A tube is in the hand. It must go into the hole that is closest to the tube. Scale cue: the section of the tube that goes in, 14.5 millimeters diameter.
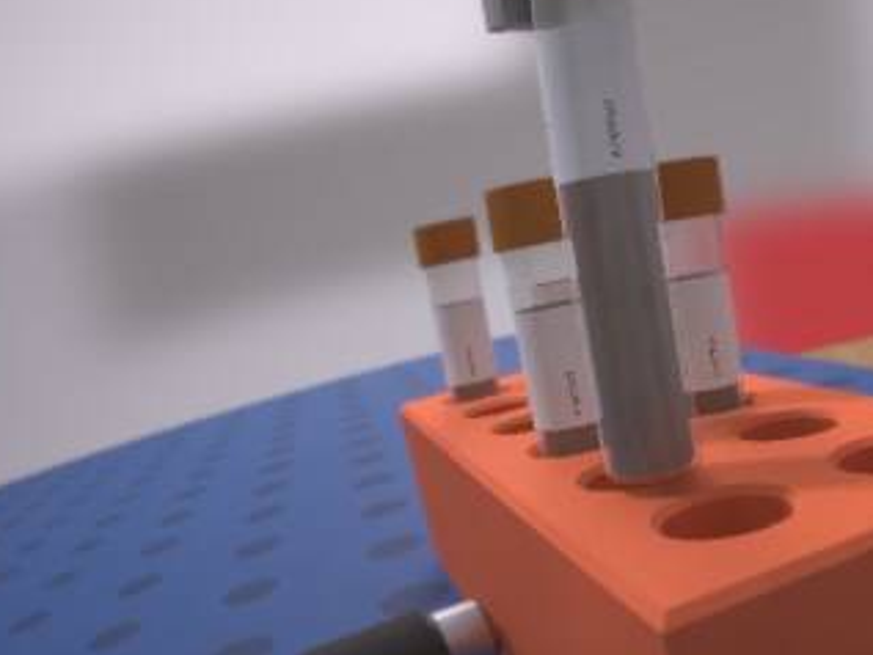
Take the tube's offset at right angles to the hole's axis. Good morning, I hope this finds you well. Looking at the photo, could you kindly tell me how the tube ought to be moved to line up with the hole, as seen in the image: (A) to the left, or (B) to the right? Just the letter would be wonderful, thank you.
A

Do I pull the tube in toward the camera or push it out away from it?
Push it out away from the camera, 9.0 mm.
